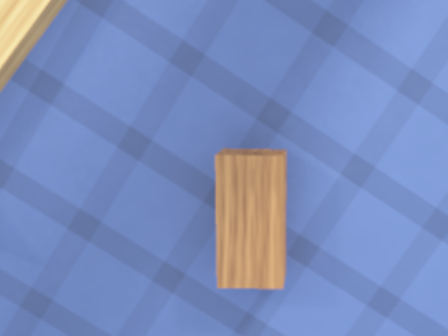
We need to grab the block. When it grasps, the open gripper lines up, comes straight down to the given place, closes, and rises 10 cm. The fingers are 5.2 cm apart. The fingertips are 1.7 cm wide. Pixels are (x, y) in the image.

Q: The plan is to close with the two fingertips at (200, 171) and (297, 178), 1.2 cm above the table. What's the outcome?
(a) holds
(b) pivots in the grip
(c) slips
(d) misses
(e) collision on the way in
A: a
